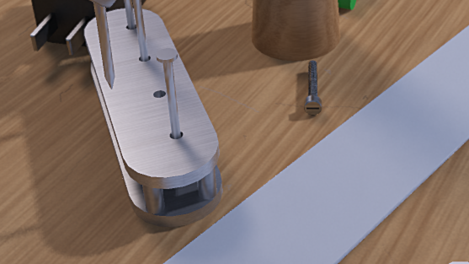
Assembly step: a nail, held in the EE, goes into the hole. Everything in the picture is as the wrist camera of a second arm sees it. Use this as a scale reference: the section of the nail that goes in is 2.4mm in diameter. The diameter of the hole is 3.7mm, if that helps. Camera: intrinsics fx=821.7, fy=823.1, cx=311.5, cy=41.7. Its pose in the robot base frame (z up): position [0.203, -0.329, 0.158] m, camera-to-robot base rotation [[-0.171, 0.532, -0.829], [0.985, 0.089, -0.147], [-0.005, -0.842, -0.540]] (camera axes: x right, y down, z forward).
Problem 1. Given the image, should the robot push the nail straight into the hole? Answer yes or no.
No. Shift the nail 12.0 mm to the right and 29.0 mm further from the camera. Then guide it straight in.
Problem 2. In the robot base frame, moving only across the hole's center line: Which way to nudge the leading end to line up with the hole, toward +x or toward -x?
-x
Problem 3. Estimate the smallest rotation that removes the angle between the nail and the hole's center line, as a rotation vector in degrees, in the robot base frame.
[1, 1, 0]
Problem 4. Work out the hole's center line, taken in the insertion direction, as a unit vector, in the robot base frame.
[0.00, 0.00, -1.00]
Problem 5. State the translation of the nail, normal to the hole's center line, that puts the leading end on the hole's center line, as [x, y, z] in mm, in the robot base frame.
[-31.3, -1.3, 0.0]
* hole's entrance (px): (159, 94)
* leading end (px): (111, 88)
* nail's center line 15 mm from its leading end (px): (103, 35)
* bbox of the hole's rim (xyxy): [153, 90, 165, 97]
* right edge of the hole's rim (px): (165, 93)
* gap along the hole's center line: 24.4 mm
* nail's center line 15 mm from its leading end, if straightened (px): (102, 36)
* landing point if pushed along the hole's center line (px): (124, 165)
